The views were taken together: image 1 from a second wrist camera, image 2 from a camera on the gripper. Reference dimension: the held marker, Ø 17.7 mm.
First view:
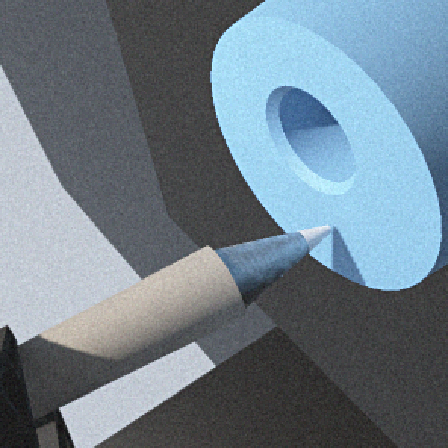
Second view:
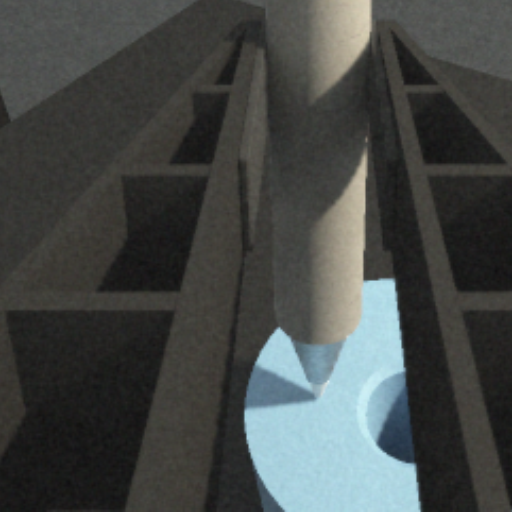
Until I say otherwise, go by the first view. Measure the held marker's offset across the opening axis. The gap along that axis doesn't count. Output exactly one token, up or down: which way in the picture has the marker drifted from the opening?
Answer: down
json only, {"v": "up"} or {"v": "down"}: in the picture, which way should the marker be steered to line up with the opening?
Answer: {"v": "up"}
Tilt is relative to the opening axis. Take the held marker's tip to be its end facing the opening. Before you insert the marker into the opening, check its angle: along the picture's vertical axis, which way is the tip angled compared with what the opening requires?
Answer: Down
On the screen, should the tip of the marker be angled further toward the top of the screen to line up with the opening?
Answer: Yes
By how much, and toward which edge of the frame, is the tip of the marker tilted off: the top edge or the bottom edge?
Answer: 7° toward the bottom edge
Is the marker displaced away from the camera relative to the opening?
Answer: Yes
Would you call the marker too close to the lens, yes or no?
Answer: No
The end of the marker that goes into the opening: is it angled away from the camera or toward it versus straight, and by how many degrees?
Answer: Toward the camera, 4°
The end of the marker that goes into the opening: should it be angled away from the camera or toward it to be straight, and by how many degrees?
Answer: Away from the camera, 4°
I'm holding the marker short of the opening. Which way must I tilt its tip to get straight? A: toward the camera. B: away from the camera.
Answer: B
